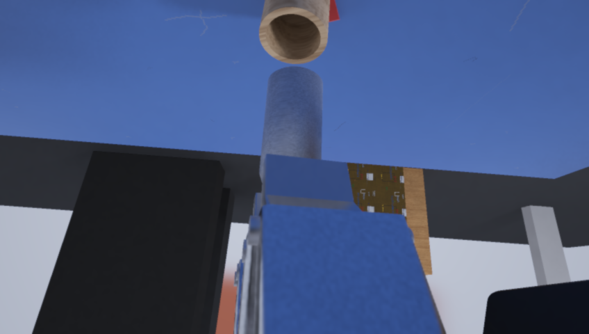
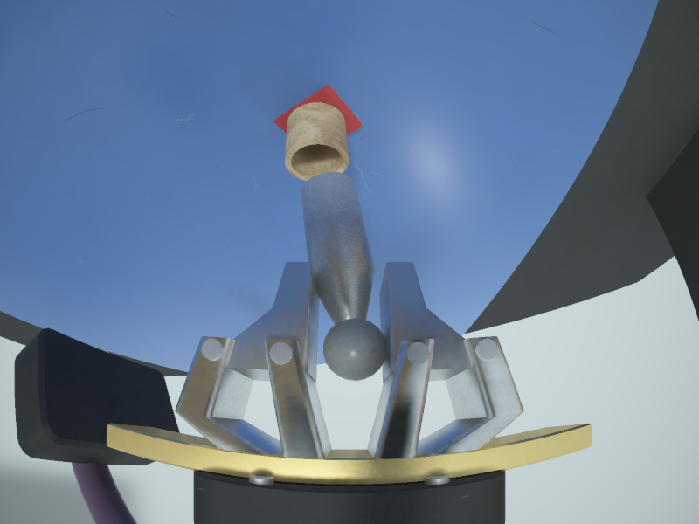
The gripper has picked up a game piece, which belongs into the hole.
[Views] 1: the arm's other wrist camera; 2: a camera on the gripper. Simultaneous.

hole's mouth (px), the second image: [316, 162]
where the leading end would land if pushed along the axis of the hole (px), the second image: [326, 155]
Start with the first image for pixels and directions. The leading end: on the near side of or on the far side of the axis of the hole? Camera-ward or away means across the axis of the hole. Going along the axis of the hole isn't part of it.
far side
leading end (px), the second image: [328, 189]
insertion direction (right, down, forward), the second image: [-0.07, -0.91, 0.40]
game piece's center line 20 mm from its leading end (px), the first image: [292, 141]
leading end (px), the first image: [295, 83]
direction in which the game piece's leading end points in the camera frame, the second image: [-0.16, -0.88, 0.45]
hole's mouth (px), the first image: [293, 38]
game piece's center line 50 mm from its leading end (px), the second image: [354, 350]
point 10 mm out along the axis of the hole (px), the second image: [317, 184]
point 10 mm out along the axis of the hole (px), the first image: [290, 62]
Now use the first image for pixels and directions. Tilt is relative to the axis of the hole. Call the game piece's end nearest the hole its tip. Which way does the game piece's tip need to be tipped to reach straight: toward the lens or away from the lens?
Away from the lens, by 5°.
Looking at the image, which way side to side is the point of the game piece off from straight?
Left
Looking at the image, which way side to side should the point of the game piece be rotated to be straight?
Right
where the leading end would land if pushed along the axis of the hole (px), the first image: [299, 49]
